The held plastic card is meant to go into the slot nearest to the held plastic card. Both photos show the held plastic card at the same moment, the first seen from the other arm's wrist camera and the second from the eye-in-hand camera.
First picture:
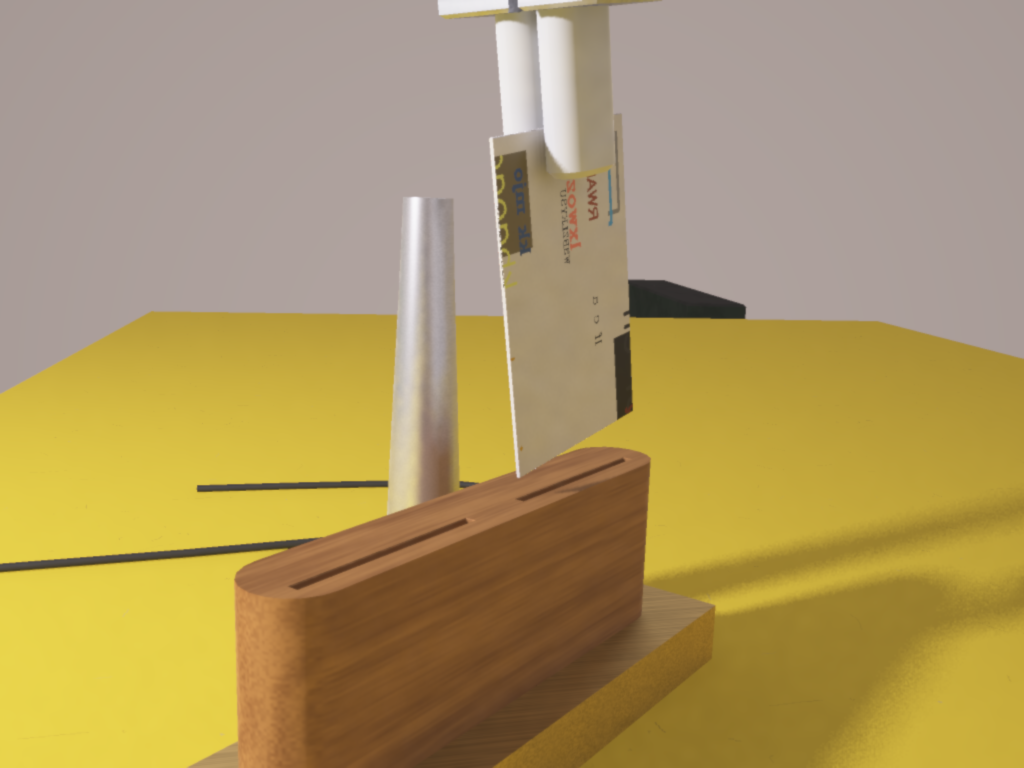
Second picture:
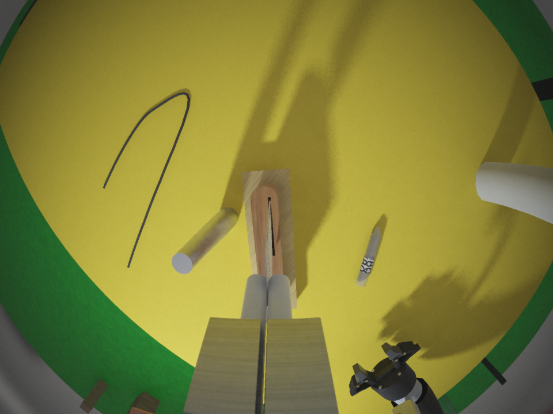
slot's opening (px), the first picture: (577, 477)
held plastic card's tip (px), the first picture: (579, 442)
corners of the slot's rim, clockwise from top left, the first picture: (515, 499), (623, 457), (630, 459), (523, 501)
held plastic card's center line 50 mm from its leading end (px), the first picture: (568, 265)
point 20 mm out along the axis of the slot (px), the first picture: (580, 407)
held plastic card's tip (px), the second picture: (270, 230)
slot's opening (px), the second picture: (271, 227)
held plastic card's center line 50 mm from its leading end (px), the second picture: (269, 262)
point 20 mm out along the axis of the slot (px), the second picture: (270, 233)
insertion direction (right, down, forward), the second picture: [0.01, -0.17, 0.99]
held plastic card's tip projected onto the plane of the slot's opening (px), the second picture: (271, 227)
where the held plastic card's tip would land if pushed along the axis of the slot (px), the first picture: (577, 477)
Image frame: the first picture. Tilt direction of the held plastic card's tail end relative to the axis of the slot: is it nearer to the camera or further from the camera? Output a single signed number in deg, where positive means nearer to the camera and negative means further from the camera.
8.9
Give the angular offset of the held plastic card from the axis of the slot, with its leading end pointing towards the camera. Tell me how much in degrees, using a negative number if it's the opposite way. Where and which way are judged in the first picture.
-8.9
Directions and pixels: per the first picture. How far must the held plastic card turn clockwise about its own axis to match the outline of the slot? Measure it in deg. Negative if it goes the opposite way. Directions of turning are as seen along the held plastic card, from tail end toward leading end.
-3.1
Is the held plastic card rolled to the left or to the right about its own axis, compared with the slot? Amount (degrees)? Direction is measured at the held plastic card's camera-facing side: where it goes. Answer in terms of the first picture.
left, 3.1°
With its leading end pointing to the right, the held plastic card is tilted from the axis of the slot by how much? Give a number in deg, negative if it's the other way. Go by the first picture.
5.4
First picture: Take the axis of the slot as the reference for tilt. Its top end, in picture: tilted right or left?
left
